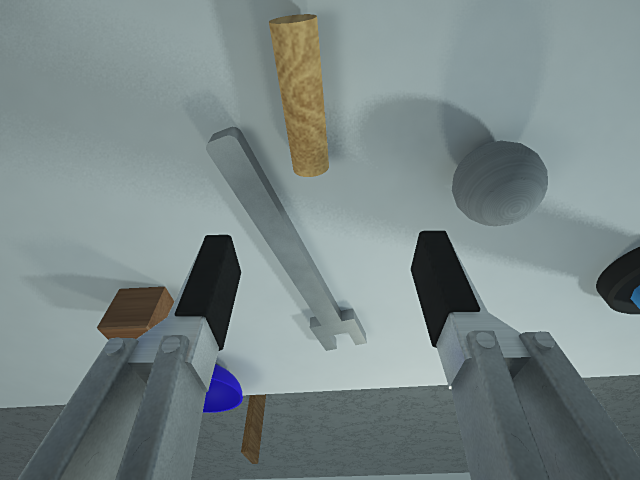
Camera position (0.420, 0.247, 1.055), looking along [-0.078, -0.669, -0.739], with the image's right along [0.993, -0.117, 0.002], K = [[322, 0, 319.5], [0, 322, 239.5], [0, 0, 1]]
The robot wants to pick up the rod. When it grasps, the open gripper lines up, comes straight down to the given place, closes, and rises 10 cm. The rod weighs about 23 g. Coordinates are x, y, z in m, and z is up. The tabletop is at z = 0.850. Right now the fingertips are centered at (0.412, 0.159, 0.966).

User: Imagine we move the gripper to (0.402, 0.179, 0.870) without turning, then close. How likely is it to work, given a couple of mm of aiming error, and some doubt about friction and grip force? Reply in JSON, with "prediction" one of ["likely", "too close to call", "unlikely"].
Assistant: {"prediction": "too close to call"}
